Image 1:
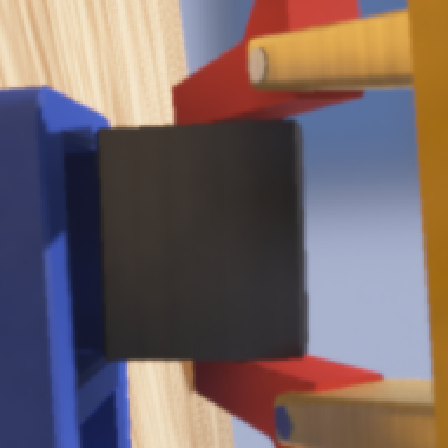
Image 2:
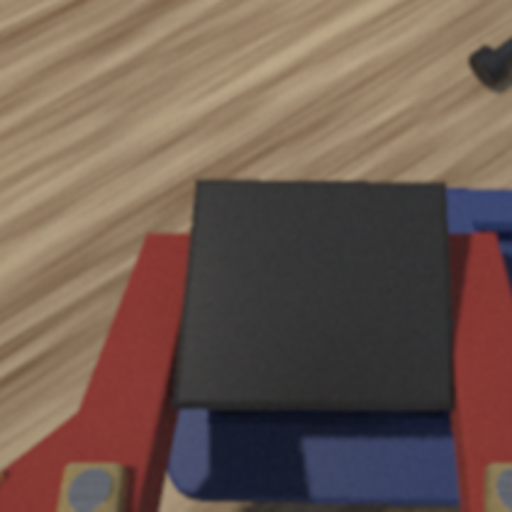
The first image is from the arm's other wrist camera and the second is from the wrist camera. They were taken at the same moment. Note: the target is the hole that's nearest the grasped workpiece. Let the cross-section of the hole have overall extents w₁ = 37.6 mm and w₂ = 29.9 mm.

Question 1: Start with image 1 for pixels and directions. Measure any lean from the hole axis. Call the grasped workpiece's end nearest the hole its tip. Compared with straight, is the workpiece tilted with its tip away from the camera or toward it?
It's tilted with its tip away from the camera.

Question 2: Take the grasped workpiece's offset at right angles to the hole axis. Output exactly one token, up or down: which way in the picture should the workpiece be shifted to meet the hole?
down

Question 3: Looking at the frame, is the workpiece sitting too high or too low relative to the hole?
Too high

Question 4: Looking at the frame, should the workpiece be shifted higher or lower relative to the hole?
Lower
